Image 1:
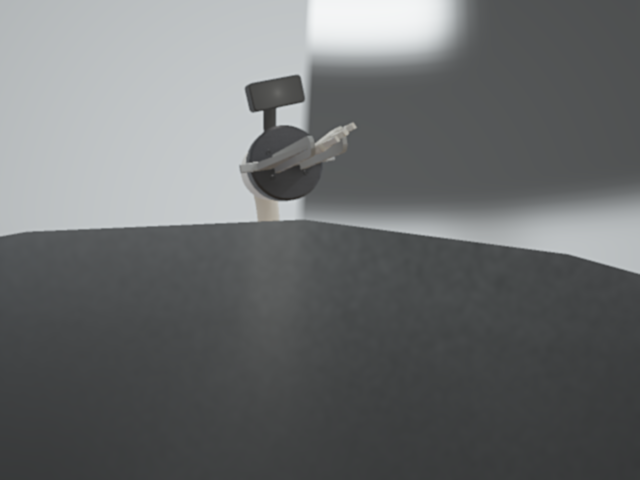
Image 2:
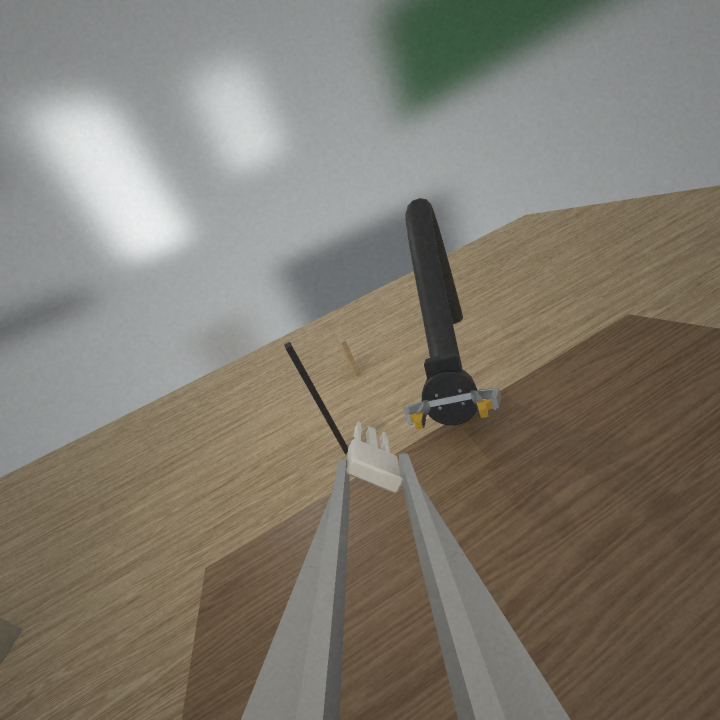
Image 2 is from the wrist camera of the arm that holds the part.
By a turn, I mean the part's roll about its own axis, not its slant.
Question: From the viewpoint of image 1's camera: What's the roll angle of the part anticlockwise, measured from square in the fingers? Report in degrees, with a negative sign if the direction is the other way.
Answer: 29
